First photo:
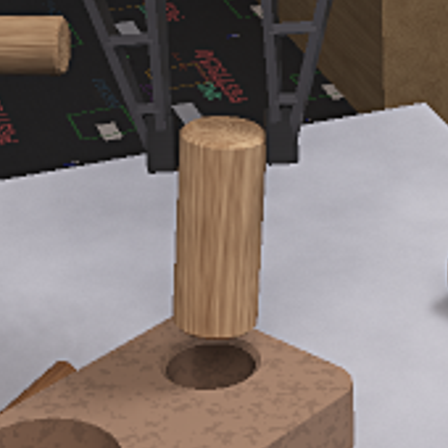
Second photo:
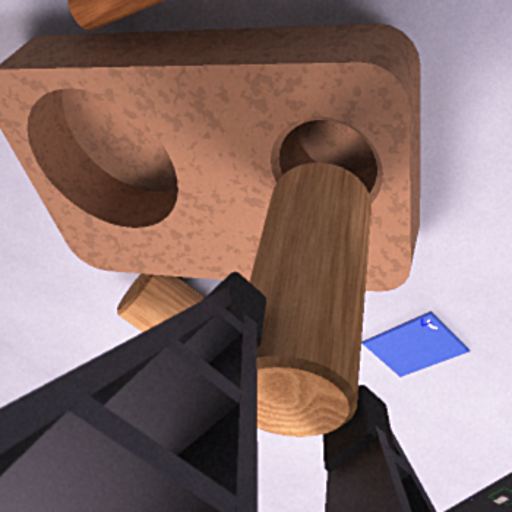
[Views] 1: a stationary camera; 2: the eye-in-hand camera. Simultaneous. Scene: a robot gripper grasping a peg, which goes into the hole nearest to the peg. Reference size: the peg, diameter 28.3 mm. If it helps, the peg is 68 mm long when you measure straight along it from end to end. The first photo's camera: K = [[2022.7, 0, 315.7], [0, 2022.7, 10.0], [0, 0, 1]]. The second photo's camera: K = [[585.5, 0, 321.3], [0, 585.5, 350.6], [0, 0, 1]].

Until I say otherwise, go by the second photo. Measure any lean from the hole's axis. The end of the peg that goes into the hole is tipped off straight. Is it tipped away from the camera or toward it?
away

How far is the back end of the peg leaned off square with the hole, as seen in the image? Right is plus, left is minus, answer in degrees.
7°

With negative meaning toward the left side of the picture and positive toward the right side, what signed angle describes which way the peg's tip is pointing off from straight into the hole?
-7°

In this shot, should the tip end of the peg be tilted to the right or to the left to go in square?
It should be tilted to the right.

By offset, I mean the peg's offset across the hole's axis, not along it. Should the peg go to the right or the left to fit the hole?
It should go to the left.
